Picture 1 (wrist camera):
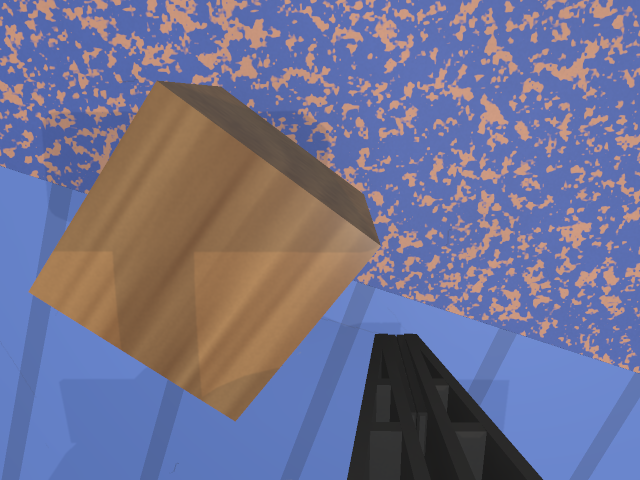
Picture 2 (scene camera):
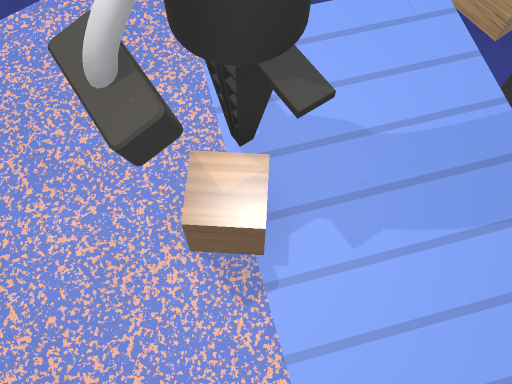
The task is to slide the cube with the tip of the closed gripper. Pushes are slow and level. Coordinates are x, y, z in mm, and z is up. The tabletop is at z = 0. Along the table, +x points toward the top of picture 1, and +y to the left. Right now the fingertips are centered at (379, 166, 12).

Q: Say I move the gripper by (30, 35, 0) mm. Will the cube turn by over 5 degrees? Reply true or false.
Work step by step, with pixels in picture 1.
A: The push goes from (395, 351) to (276, 254).
In picture 1, it goes mostly left.
The center of mass is at (227, 234). Projected to the push's height, it's at (237, 220).
The push's line passes through the center of mass.
Pushing left, through the center of mass, slides it with almost no turn.
Answer: false

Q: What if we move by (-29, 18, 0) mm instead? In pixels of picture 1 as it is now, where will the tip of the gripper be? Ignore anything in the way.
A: (333, 431)

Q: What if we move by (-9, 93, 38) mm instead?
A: (12, 465)

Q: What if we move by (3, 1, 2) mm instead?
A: (394, 347)

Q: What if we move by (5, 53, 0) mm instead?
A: (219, 335)

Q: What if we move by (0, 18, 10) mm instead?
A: (336, 367)
